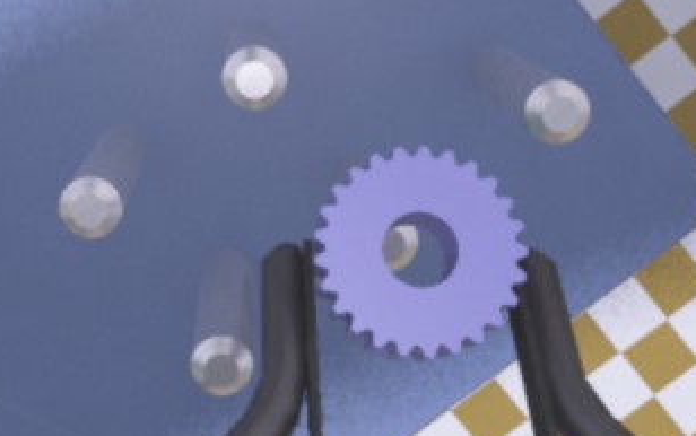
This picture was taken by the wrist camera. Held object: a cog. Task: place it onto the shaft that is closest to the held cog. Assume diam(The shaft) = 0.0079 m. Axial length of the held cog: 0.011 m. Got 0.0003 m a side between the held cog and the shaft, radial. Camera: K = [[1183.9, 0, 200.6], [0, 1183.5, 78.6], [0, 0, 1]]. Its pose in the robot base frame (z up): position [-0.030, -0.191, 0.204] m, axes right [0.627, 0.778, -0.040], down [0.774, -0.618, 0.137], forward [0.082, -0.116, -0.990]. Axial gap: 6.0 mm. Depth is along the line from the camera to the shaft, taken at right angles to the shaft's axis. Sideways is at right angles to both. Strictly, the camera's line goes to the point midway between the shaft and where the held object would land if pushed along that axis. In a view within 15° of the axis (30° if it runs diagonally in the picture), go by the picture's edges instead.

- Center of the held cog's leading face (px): (408, 261)
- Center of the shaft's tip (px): (387, 245)
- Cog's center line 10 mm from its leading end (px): (419, 250)
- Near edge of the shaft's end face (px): (380, 229)
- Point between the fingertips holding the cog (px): (406, 255)
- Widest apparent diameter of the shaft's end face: 36 px
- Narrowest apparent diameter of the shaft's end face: 35 px
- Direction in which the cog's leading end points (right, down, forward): [0.05, 0.27, 0.96]
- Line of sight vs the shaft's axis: 17°
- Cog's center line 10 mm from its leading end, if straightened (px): (420, 287)
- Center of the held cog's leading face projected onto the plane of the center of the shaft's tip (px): (402, 247)
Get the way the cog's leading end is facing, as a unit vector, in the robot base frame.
[0.32, -0.24, -0.92]
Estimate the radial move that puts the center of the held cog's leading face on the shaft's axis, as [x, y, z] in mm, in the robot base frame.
[-1.3, -1.3, 0.0]
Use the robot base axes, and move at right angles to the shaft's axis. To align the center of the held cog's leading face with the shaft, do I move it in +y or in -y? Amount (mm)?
-y, 1 mm
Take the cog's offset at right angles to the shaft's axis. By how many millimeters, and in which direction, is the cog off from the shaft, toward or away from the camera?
1 mm away from the camera
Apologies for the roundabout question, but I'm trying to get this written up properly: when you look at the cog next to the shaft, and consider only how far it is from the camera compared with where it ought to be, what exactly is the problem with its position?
It's too far from the camera
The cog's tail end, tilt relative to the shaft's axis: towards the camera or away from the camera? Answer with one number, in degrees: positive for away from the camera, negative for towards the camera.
-22
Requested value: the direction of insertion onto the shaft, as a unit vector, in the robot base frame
[0.00, 0.00, -1.00]
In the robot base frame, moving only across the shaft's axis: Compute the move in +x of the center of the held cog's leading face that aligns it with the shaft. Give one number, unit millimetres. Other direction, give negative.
-1
